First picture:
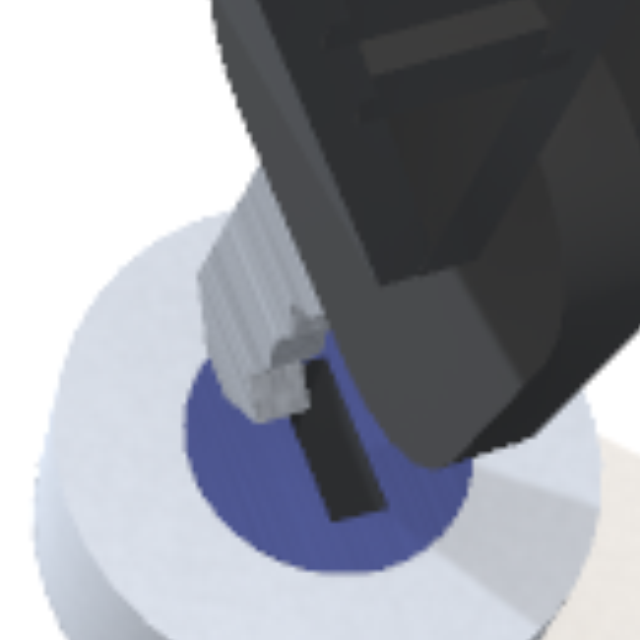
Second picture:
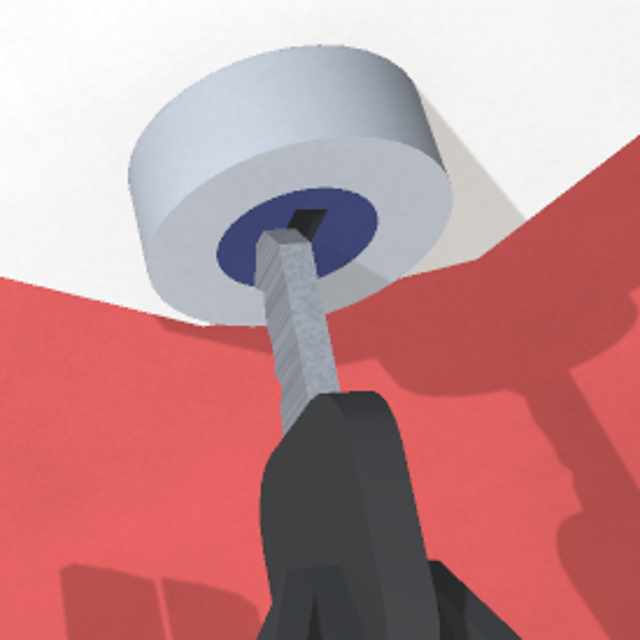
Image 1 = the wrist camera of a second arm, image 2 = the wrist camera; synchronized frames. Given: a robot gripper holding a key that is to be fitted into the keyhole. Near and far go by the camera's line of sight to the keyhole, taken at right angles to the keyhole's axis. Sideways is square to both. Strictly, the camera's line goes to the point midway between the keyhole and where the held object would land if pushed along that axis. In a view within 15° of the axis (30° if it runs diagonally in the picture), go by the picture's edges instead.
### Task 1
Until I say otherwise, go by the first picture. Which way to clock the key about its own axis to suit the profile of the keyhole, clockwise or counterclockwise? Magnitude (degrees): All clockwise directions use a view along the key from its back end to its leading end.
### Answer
3.5° clockwise
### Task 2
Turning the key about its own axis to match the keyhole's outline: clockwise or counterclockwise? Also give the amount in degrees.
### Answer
3.5° clockwise
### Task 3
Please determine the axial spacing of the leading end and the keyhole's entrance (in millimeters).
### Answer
3
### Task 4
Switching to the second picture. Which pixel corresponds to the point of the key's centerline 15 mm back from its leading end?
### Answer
(305, 393)
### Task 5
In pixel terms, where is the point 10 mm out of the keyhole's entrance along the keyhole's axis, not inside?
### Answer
(321, 330)
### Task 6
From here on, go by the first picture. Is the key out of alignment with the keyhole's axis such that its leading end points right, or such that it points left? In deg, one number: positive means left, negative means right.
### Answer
5.7
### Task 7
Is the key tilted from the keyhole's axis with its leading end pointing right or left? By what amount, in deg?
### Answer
5.7° left
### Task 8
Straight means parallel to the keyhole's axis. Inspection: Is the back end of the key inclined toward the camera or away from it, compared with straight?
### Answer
The back end is inclined 6.8° toward the camera.
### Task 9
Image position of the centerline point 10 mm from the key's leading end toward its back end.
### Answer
(288, 292)
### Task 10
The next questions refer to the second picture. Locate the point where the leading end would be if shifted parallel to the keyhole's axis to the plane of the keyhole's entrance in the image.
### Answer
(269, 214)
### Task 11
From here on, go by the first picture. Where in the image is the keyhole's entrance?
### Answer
(328, 438)
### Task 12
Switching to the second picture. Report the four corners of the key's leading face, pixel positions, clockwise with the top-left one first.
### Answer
(263, 230), (294, 228), (286, 242), (256, 244)
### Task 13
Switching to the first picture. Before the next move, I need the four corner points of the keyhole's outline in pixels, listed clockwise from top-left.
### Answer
(269, 370), (326, 356), (389, 508), (331, 524)
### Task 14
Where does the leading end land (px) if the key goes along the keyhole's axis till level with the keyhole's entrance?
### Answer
(232, 389)
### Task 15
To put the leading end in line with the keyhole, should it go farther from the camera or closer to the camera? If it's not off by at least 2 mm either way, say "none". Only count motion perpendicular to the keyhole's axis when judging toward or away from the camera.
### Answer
none
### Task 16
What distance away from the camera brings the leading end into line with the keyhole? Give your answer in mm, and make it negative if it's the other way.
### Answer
-1
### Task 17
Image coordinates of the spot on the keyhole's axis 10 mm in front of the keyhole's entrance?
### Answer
(369, 341)
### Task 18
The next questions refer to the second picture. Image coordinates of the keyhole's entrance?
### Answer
(296, 239)
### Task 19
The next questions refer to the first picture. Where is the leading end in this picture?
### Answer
(241, 365)
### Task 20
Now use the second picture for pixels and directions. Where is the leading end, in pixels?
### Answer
(275, 236)
